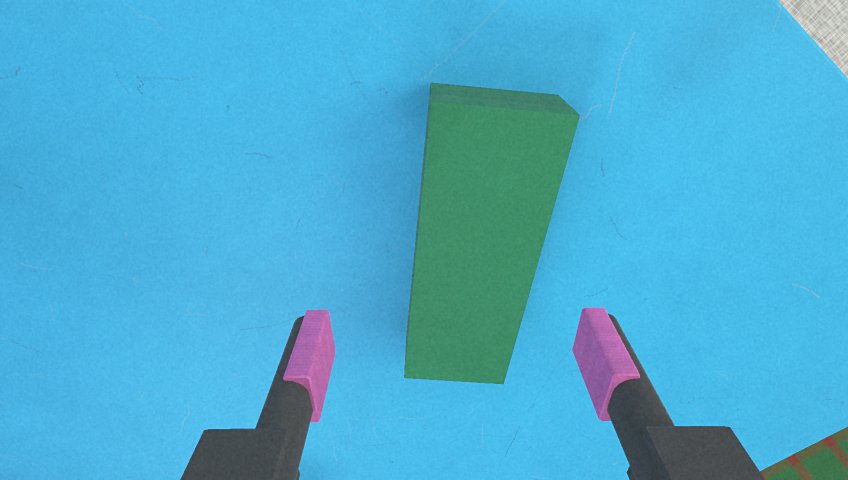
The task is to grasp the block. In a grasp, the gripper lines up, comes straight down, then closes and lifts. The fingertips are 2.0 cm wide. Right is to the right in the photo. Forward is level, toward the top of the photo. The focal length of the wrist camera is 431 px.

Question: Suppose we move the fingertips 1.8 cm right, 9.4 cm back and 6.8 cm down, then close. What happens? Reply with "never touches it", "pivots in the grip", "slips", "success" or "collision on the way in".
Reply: slips

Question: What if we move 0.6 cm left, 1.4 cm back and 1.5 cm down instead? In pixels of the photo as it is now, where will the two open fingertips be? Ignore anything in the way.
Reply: (328, 332) and (545, 330)

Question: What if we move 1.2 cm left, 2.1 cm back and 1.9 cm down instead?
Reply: (317, 334) and (526, 333)
